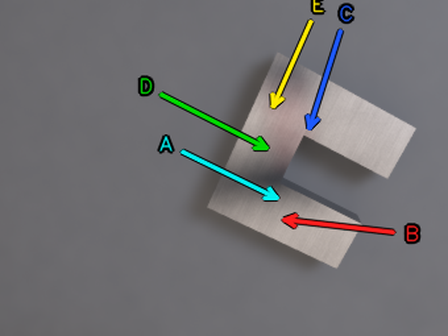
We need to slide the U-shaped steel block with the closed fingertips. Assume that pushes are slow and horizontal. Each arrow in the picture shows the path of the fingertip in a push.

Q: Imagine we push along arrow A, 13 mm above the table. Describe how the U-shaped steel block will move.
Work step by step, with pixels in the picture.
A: The push goes from (182, 151) to (276, 197).
In the picture, it goes mostly right.
The center of mass is at (302, 162).
The push's line passes below the center of mass.
Pushing right, below the center of mass, turns it counterclockwise.
Answer: It slides, and turns counterclockwise by about 30° (seen from above).
